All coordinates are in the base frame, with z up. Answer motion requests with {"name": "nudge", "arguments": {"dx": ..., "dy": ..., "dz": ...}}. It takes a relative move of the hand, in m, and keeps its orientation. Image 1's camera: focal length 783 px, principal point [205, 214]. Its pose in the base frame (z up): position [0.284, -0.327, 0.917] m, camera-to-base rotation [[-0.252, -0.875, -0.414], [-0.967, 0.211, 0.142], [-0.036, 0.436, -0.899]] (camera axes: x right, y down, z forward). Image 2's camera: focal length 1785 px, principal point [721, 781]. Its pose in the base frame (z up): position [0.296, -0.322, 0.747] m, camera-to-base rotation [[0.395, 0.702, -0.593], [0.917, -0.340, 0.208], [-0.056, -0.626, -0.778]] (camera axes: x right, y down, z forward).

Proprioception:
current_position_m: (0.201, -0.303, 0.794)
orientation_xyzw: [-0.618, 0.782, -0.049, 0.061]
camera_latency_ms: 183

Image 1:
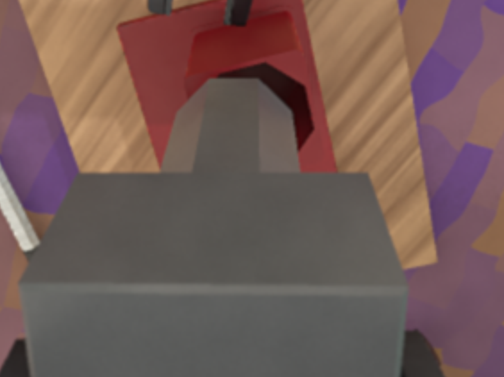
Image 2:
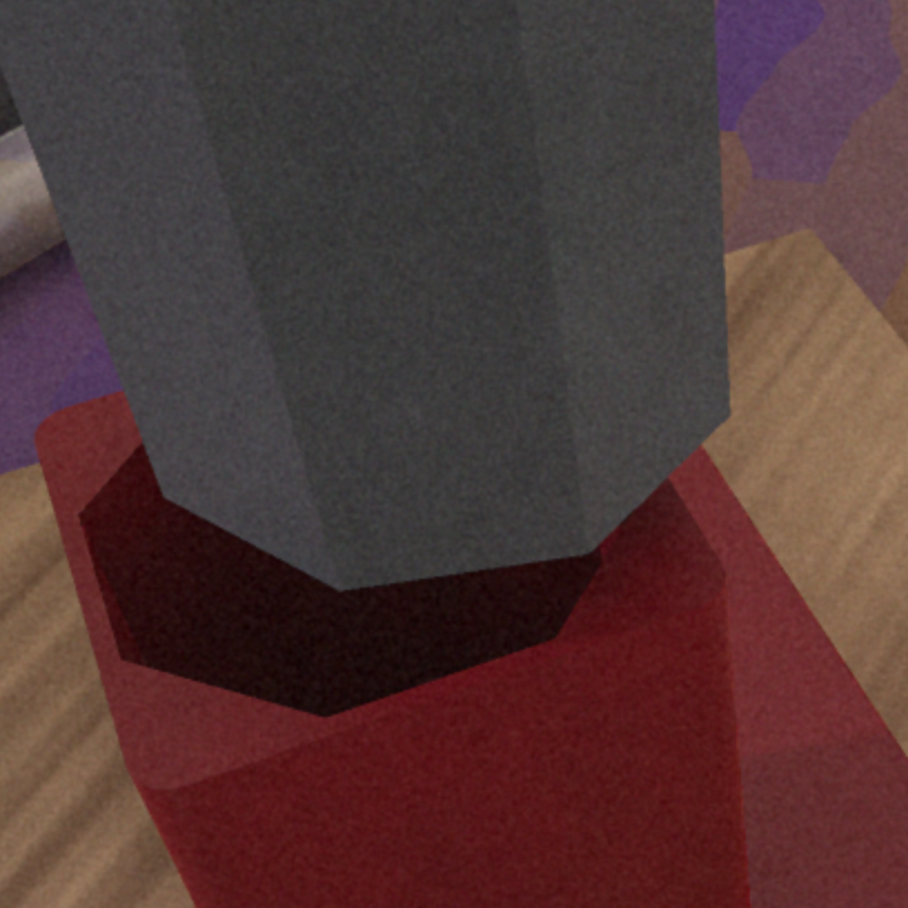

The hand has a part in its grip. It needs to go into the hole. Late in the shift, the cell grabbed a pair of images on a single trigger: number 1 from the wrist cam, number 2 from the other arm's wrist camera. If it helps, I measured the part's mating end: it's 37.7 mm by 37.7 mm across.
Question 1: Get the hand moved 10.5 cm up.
{"name": "nudge", "arguments": {"dx": 0.000, "dy": 0.000, "dz": 0.105}}
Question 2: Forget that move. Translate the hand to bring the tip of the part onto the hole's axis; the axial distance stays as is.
{"name": "nudge", "arguments": {"dx": 0.000, "dy": -0.008, "dz": 0.000}}
